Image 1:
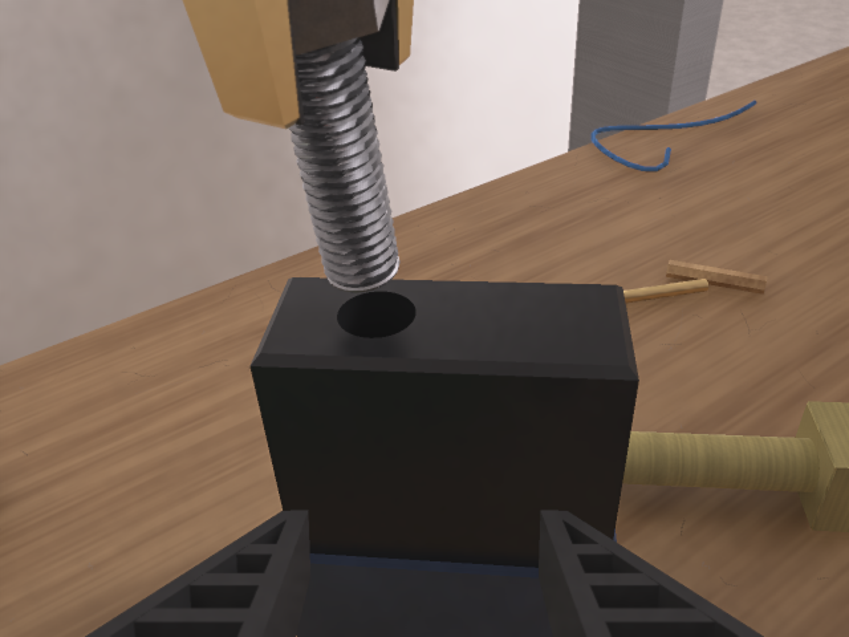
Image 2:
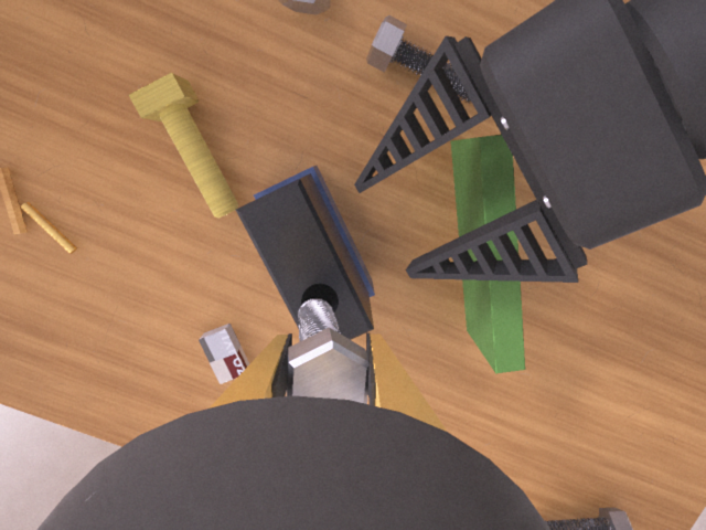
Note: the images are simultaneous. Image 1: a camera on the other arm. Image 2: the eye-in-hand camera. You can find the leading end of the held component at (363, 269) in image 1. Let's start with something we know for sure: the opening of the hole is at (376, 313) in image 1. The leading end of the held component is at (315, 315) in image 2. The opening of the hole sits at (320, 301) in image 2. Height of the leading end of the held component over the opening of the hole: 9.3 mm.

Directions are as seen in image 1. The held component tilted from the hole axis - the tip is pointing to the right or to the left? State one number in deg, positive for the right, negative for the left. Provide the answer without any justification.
5
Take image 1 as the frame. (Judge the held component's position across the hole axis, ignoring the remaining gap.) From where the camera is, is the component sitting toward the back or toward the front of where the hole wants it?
back
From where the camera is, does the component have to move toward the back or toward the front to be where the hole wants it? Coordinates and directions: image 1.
front
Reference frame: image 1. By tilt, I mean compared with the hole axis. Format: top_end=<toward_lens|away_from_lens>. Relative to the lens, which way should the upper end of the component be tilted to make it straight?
top_end=away_from_lens
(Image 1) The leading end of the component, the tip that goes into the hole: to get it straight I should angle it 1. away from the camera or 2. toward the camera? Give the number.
2
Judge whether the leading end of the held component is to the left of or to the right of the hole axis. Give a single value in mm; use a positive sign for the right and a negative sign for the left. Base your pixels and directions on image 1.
-1.9
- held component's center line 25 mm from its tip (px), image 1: (341, 166)
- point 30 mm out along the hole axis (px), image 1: (364, 186)
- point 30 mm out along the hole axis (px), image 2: (315, 324)
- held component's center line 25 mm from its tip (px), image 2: (319, 336)
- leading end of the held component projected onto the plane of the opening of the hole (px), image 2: (317, 308)
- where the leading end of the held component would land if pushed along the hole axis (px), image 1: (366, 306)
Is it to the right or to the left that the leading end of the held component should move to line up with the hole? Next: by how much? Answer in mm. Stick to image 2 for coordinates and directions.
0.6 mm right
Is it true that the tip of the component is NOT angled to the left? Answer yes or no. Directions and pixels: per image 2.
no
